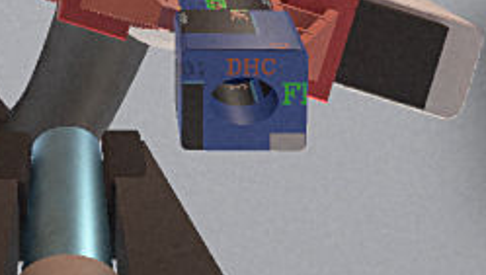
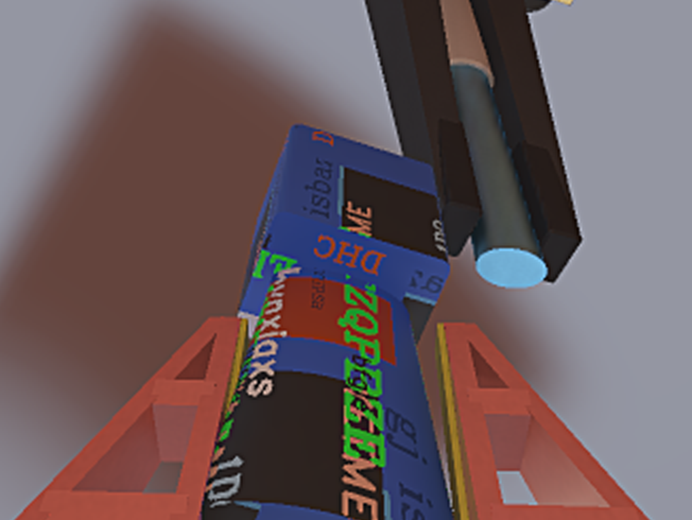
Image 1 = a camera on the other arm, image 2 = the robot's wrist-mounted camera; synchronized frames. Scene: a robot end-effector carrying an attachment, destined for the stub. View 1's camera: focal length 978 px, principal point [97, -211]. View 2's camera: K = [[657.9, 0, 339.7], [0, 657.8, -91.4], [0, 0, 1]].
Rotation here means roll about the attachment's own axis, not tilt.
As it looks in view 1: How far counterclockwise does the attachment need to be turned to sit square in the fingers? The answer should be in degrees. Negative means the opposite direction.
-18

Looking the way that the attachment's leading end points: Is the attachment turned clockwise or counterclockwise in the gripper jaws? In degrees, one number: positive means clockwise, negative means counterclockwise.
18

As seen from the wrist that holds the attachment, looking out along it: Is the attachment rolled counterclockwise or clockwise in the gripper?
Clockwise
